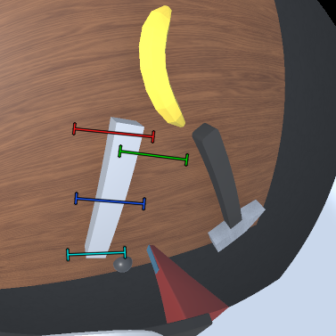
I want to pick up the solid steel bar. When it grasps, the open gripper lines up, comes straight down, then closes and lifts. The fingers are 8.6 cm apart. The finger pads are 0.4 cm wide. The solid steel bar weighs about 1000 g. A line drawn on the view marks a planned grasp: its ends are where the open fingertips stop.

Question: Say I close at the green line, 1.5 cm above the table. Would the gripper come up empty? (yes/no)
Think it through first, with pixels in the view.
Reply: Open fingertips: [120, 151] and [186, 159]
Way in: a finger hits the solid steel bar at [121, 155].
Answer: yes
